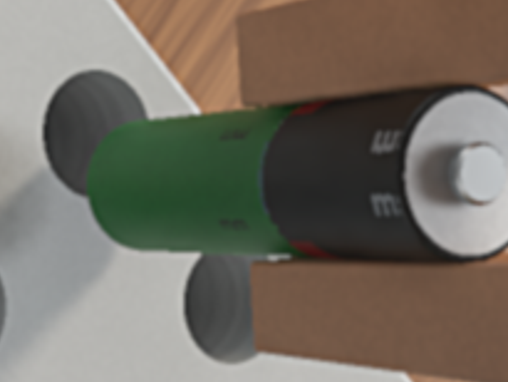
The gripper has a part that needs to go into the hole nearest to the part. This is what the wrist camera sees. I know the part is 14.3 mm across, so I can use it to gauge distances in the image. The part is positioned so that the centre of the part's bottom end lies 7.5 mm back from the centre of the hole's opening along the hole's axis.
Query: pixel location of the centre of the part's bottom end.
(142, 185)
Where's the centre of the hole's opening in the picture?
(97, 134)
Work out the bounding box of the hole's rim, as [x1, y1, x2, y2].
[42, 69, 150, 198]
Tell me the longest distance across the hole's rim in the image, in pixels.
130 px
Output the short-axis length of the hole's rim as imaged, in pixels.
107 px
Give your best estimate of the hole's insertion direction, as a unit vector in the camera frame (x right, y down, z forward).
[-0.43, 0.00, 0.91]
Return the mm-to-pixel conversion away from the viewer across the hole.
7.4
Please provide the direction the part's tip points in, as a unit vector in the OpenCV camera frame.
[-0.34, -0.01, 0.94]
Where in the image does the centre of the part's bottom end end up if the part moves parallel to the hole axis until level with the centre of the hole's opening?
(103, 187)
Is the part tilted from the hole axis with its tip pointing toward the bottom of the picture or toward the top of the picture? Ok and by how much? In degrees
0 degrees
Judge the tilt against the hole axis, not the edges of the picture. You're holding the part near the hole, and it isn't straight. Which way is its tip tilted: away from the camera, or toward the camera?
away
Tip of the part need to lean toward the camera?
Yes
